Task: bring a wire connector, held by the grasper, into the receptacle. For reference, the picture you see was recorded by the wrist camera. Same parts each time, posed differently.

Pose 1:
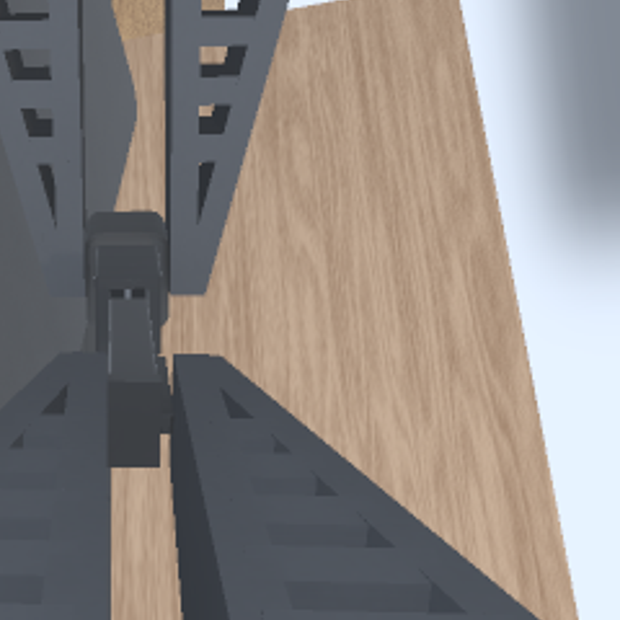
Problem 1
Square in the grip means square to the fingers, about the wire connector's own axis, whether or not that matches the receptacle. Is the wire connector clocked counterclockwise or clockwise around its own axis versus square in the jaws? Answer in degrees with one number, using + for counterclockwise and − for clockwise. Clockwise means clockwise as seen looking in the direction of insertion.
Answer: 0
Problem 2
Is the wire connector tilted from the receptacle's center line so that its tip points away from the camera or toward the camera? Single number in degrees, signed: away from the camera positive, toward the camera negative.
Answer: 3
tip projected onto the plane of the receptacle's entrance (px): [128, 316]

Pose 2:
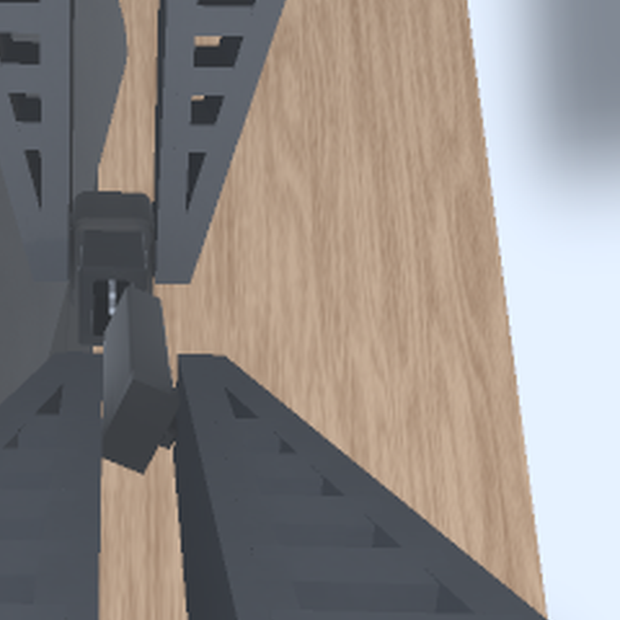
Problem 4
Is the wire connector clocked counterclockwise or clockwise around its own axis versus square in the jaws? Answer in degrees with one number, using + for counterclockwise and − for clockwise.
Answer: -23
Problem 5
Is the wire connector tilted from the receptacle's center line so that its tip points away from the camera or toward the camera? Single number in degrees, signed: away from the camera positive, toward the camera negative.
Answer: 4
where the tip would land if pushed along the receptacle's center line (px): [132, 309]

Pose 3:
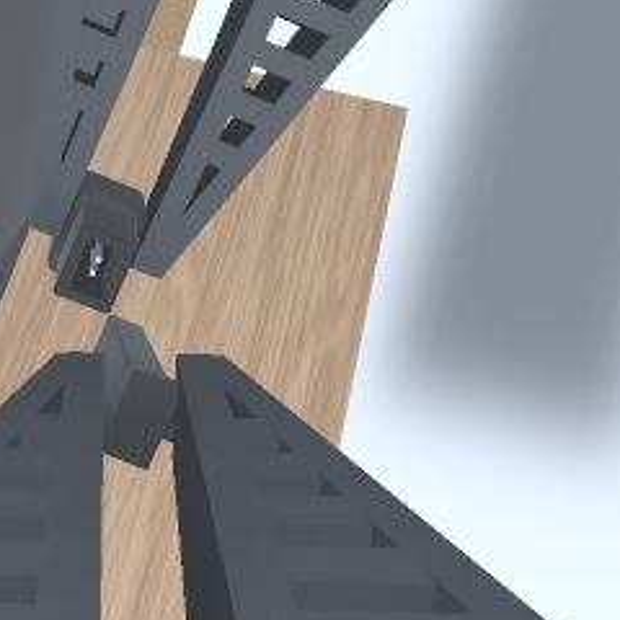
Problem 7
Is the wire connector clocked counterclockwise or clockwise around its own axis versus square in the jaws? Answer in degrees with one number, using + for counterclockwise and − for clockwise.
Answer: -22
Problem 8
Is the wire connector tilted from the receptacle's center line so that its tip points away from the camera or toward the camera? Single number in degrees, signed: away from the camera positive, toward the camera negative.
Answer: 9
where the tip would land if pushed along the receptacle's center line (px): [114, 304]

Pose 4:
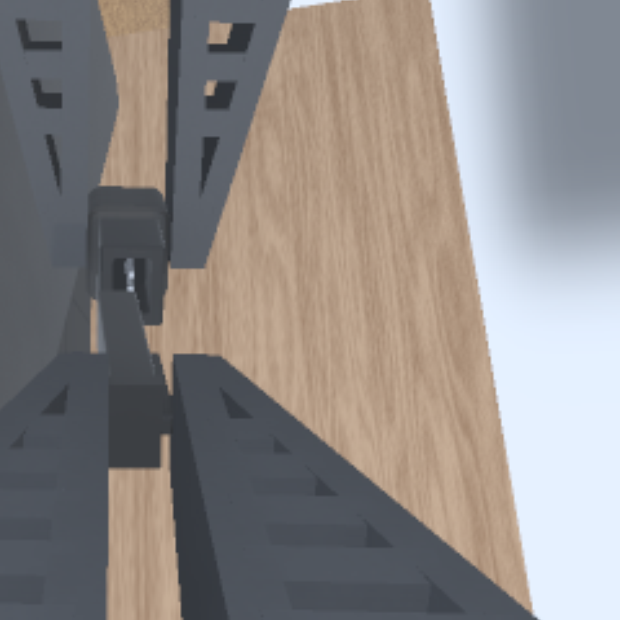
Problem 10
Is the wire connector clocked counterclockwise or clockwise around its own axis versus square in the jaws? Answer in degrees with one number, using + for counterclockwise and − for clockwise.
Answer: 0
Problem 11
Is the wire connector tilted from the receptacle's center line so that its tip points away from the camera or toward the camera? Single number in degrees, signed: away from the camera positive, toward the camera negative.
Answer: 0
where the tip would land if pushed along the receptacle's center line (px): [114, 299]

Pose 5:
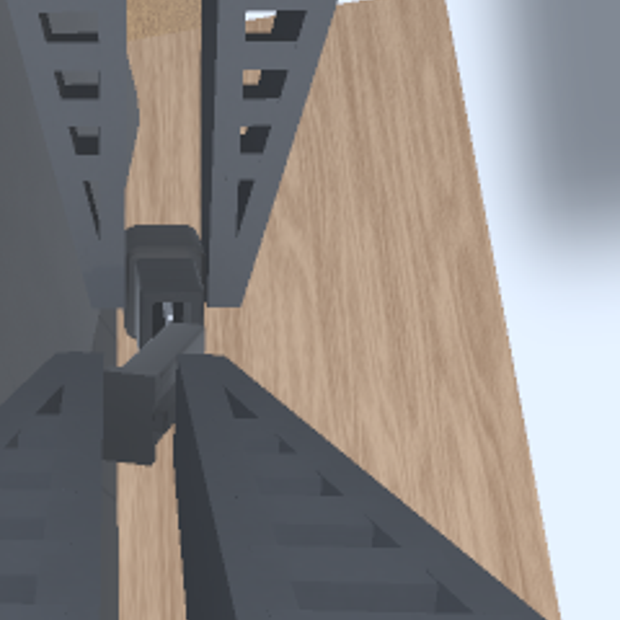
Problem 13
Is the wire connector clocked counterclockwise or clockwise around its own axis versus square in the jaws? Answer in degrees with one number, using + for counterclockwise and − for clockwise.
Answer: -1
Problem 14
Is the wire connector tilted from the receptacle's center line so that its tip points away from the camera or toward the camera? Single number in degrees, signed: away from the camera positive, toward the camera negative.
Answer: 13
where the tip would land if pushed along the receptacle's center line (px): [180, 325]

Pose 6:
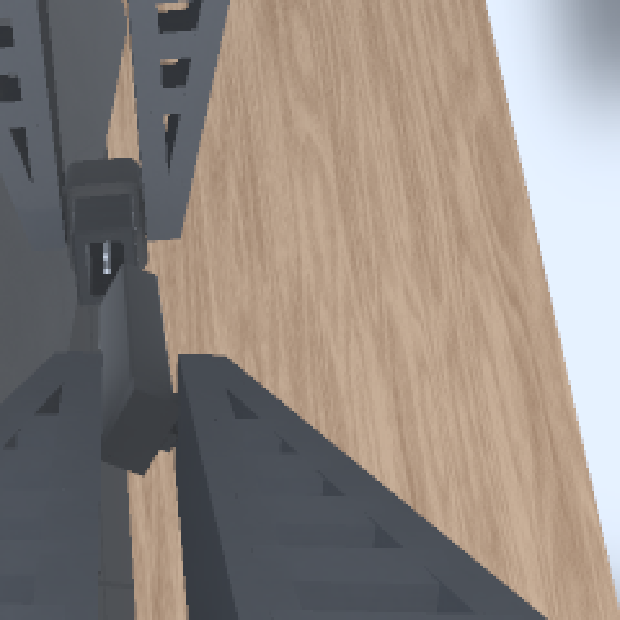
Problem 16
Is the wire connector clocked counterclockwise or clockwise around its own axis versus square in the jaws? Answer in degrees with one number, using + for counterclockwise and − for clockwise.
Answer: -24
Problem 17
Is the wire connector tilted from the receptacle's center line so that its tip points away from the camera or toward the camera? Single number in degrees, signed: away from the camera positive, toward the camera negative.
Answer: -2
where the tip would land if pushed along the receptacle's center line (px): [125, 254]

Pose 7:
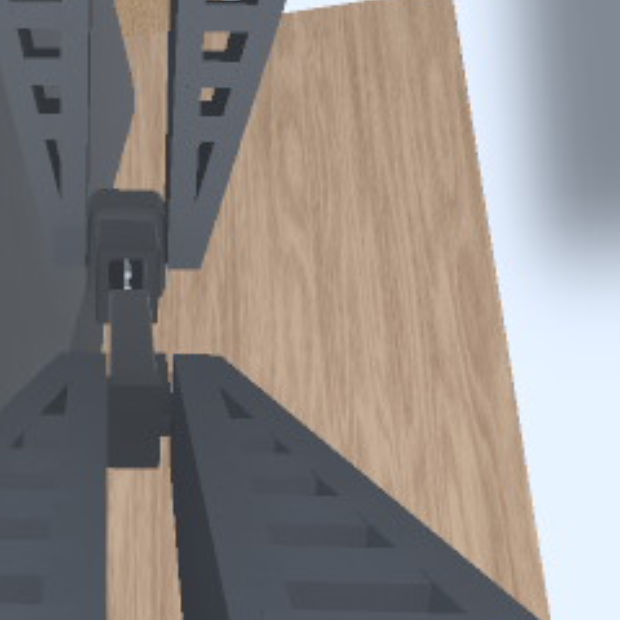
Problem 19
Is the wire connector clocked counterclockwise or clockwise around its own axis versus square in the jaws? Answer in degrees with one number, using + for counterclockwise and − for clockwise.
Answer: 0
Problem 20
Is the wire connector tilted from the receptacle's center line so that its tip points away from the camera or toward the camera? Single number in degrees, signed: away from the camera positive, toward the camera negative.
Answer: 0
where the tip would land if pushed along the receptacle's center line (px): [127, 286]

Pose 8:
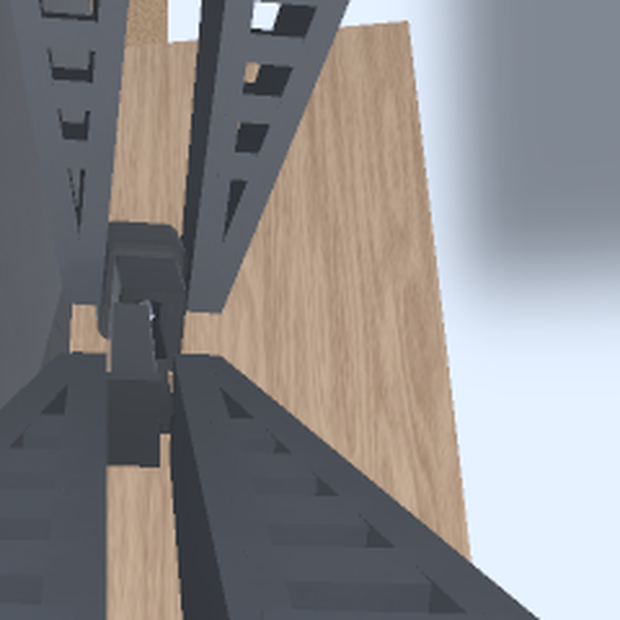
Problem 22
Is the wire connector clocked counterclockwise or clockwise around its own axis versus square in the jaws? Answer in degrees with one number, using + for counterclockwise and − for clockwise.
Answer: 0
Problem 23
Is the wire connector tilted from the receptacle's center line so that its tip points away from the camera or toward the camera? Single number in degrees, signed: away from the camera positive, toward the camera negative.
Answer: 4
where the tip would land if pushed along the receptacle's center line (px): [129, 329]
